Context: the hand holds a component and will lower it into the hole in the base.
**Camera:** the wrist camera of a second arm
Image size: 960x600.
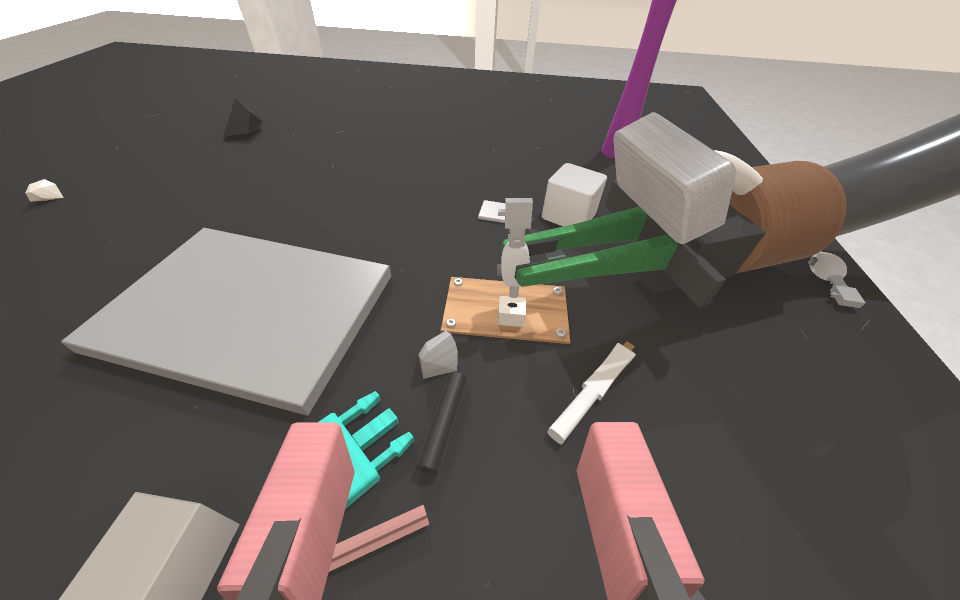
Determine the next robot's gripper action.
Tilt the component's rear end 4° right and 7° to the near side, pivoting on its tip. Roll it 2° clockwise, as seen from its rear end. Move the component 0.11 cm to the near side. Then push it straight in.

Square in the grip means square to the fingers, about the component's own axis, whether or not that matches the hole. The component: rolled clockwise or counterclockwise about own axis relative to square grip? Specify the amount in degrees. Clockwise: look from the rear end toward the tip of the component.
Can't tell exactly from this view: probably between 48° clockwise and 12° clockwise. I'd look again from closer, or from another side.

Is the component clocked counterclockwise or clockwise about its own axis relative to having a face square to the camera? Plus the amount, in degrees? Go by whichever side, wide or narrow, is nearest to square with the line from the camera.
Can't tell exactly from this view: probably between 13° clockwise and 23° counterclockwise. A closer look or another angle would help.

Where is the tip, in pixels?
(513, 296)

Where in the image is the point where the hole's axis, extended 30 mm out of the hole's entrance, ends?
(518, 267)

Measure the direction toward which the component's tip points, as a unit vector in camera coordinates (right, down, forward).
[0.02, 0.76, 0.65]

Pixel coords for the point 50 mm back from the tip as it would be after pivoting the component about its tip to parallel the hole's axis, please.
(524, 225)

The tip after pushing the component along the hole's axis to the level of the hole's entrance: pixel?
(512, 303)
